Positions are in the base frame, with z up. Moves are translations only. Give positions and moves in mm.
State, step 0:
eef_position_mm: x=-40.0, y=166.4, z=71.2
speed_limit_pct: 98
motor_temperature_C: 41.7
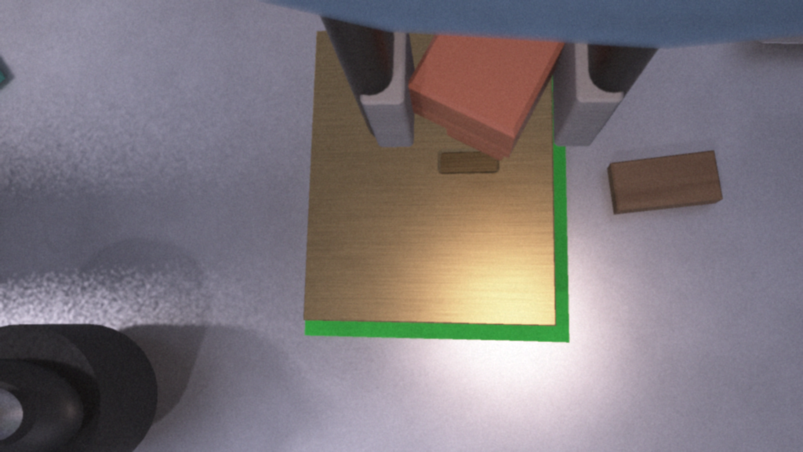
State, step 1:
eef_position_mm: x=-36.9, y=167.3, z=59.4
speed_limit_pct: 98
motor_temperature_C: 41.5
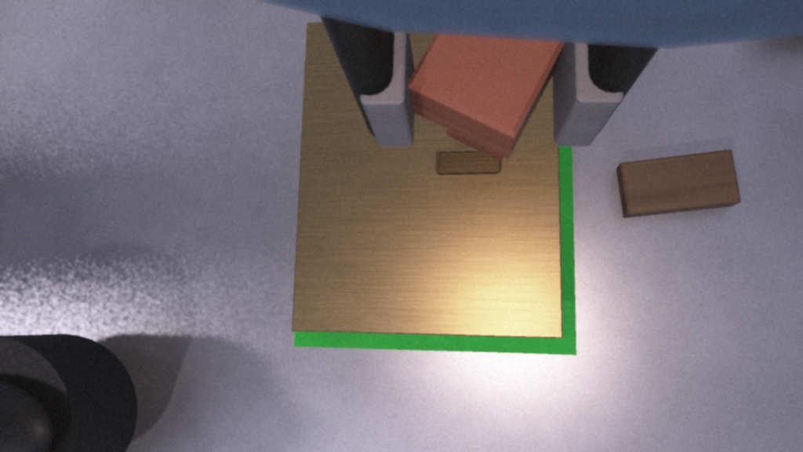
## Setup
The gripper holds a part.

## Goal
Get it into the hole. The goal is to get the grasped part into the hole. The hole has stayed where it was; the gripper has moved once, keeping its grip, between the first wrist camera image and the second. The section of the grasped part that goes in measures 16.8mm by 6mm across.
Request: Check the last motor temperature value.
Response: 41.5 C
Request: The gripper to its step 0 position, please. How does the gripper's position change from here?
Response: x=-3.1, y=-0.9, z=11.8
